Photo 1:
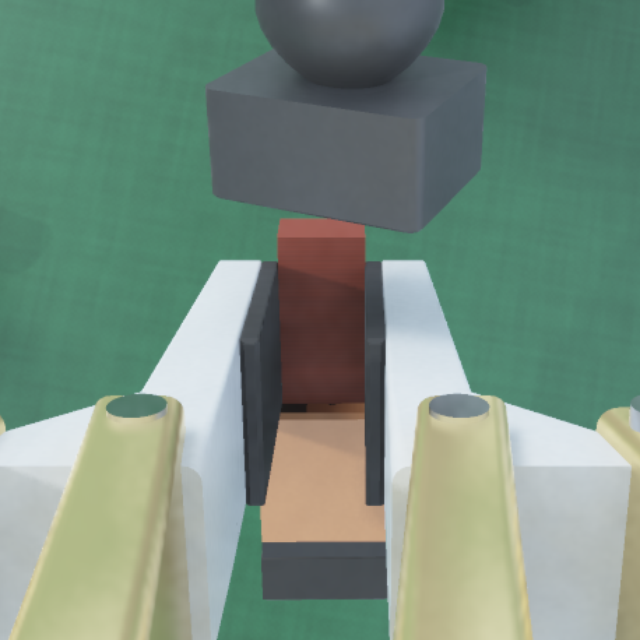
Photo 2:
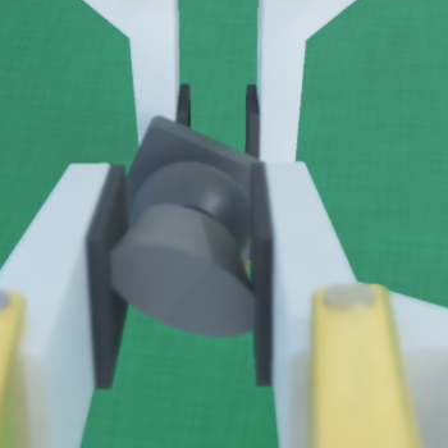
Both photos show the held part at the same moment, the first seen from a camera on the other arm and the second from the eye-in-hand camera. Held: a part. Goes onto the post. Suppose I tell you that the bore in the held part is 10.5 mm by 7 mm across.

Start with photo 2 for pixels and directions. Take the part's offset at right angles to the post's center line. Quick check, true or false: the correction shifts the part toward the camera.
False
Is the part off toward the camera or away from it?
toward
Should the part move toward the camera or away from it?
away
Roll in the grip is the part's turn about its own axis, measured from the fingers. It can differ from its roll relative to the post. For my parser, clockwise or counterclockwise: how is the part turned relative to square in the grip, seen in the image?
clockwise
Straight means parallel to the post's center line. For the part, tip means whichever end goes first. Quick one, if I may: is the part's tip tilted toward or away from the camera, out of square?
Away
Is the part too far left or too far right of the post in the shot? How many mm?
Left, 4.3 mm
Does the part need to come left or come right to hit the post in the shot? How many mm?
Right, 4.3 mm
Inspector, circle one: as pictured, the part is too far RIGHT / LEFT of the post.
Left
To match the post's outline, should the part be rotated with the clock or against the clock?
against
